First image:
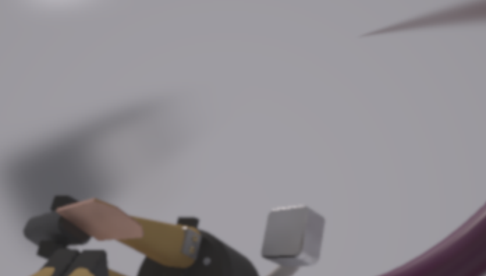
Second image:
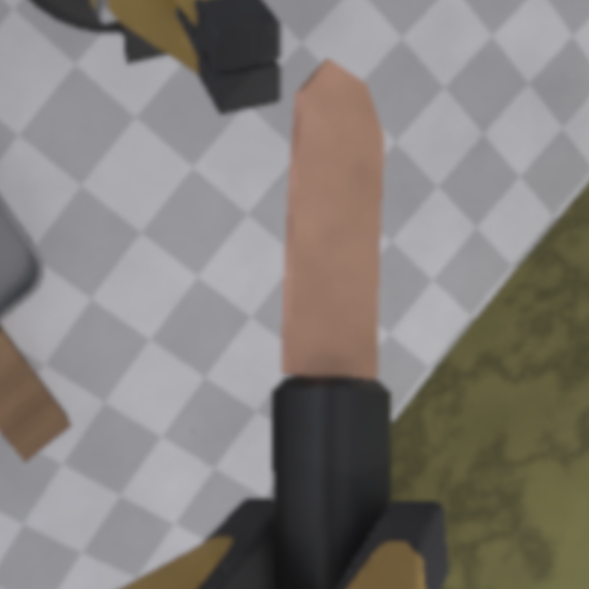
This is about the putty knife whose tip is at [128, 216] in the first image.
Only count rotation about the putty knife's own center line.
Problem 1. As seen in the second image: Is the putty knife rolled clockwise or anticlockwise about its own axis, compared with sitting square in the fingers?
anticlockwise
